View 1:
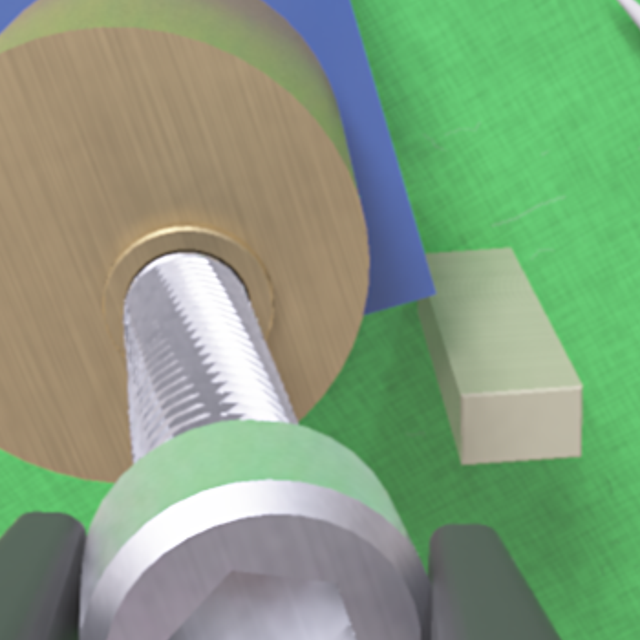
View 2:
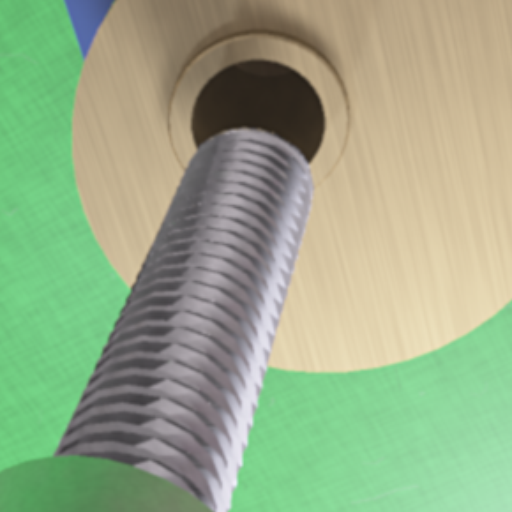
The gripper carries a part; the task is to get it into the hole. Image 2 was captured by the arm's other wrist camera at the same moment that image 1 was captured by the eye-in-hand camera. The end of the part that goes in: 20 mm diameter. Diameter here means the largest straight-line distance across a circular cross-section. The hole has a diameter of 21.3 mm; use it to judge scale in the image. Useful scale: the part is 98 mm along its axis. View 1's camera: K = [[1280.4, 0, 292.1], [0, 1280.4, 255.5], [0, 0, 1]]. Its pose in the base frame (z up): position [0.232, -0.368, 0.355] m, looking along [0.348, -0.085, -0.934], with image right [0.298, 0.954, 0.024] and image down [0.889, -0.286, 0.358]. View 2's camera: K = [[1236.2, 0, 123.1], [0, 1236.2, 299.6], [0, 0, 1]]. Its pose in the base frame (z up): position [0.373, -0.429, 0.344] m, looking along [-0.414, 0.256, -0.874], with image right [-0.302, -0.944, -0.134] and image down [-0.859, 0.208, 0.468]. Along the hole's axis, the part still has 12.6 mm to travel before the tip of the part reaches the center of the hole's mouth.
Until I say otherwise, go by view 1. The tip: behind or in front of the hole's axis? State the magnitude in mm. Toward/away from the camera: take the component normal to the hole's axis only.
5.0 mm in front
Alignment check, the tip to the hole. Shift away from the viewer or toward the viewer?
Away
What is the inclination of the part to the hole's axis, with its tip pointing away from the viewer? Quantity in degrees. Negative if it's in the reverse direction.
7
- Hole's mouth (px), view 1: (188, 308)
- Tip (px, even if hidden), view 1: (185, 310)
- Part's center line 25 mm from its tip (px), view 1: (197, 365)
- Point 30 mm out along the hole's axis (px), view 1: (177, 390)
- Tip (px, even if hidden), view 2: (250, 184)
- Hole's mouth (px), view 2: (257, 124)
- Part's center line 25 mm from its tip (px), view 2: (218, 271)
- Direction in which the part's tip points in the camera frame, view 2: [0.25, -0.54, 0.80]
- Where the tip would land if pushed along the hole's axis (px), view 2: (253, 154)
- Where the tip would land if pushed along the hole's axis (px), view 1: (189, 280)
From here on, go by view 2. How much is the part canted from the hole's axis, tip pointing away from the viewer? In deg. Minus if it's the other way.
-6
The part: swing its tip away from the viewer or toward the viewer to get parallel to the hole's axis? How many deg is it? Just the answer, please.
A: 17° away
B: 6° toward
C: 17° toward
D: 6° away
D
